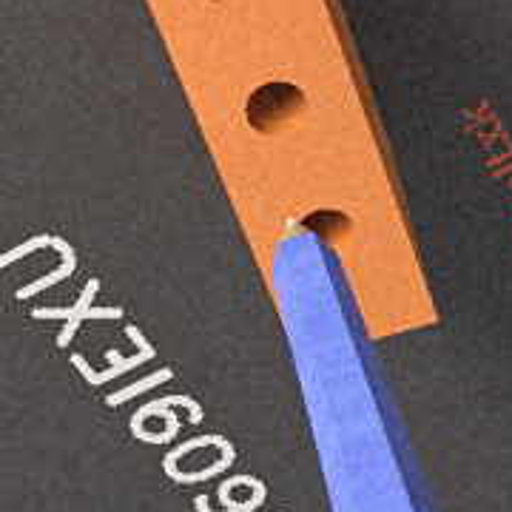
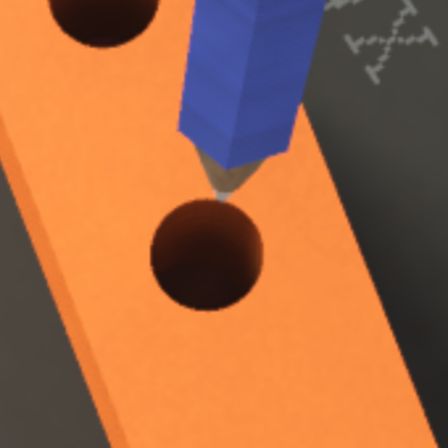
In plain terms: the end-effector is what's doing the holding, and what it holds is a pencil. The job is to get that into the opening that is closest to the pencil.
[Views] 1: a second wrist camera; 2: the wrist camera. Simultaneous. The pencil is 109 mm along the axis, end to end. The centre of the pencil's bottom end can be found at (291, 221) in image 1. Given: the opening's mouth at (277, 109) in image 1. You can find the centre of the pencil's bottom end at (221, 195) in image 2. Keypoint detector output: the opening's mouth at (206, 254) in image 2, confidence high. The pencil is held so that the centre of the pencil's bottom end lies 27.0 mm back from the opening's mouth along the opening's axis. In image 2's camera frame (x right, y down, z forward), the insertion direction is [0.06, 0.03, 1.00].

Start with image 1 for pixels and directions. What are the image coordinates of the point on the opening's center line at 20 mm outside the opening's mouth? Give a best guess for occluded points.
(287, 187)

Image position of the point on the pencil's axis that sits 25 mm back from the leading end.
(319, 309)

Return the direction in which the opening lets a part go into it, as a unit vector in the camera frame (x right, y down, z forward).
[0.05, -0.48, 0.88]

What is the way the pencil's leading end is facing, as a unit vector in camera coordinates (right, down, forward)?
[0.02, -0.28, 0.96]

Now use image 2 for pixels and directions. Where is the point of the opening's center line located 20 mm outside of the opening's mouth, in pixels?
(218, 207)

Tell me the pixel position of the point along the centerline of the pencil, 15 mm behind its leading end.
(241, 94)

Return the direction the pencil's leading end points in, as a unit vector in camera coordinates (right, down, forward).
[0.03, 0.24, 0.97]

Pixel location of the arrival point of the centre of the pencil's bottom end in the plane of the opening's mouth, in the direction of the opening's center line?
(205, 261)

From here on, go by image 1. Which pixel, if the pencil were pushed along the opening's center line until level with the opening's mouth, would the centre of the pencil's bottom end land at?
(276, 112)

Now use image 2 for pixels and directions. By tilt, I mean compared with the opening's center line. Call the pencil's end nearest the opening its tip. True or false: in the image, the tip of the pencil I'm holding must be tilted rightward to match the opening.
True

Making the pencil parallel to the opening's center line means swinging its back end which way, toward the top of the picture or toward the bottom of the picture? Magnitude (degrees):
12° down

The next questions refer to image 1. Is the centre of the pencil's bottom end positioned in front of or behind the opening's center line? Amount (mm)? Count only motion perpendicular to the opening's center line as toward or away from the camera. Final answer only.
0 mm

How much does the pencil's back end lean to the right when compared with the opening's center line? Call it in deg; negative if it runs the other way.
4

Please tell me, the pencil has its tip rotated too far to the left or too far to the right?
Too far to the left.
